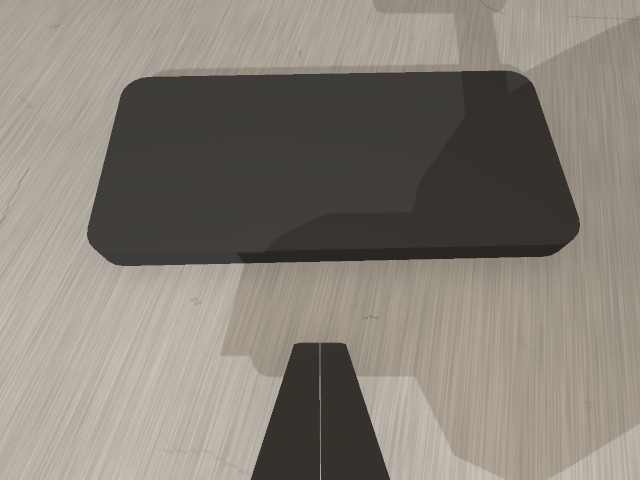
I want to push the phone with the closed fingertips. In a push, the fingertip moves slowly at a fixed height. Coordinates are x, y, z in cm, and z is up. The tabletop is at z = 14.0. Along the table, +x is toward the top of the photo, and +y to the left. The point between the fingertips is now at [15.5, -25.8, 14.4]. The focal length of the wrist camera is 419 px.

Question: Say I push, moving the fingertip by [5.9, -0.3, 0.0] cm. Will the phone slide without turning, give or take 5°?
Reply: Yes

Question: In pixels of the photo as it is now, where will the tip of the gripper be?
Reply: [327, 178]

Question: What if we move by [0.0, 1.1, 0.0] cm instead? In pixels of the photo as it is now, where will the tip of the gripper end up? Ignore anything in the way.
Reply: [282, 353]
